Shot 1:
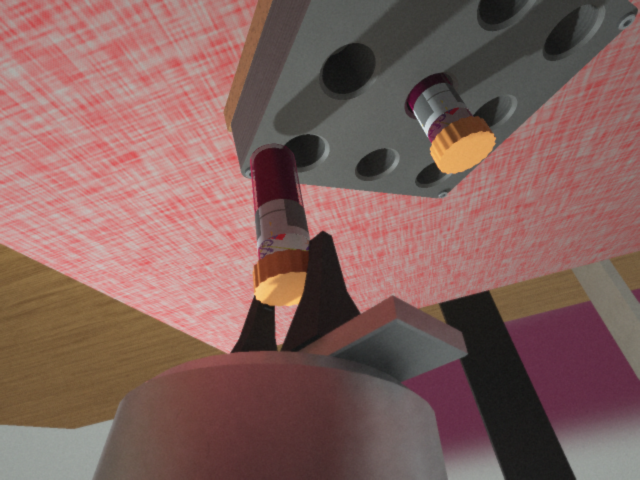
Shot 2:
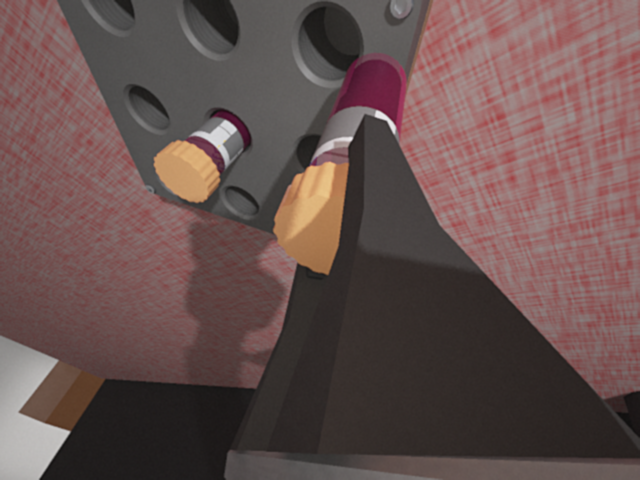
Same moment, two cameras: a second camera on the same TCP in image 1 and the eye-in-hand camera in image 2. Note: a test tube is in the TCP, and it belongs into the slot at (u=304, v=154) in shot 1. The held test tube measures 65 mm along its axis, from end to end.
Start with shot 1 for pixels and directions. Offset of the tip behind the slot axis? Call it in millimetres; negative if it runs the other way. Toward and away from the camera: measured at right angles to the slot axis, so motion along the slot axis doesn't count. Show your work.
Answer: Shot 1: tip at x=272, y=159, slot at x=304, y=154
Shot 2: tip at x=374, y=85, slot at x=326, y=48
Let g be the gap along the axis, d the offset away from shot 1's camera, and s the offset to the right in shot 1
s ≈ -14.9 mm
In shot 1 it looks -2.3 mm out along the axis: 0.75 g + 0.66 d + 0.04 s = -2.3
In shot 2 it looks 17.8 mm across the axis (right is positive): -0.97 d - 0.24 s = 17.8
Solving: g = 10.6 mm, d = -14.7 mm
=> -14.7
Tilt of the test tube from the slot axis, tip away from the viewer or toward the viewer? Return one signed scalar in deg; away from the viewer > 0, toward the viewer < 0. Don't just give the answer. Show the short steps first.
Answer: Tip at x=272, y=159
50 mm back along its center line: x=285, y=253
If it were straight, that would be at x=299, y=256
The difference has a component of 6.1 px toward the viewer
At about 1.24 px/mm, that's 6.1 / 1.24 = 4.9 mm
Its rear end leans asin(4.9 / 50) = 6° that way, so its tip points away from the viewer
=> 6
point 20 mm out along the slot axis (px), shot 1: x=314, y=185
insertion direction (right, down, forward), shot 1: [-0.27, -0.84, 0.48]
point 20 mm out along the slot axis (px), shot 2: x=304, y=70
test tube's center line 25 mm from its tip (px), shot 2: x=363, y=128
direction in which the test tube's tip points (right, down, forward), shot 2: [0.22, -0.77, 0.60]
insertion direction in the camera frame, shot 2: [0.34, -0.71, 0.61]
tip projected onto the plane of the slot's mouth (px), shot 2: x=382, y=72
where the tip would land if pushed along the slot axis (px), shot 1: x=267, y=142
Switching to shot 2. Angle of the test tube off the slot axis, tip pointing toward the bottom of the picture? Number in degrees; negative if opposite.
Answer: -2
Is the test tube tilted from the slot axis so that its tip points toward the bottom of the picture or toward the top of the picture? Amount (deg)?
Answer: 2° up
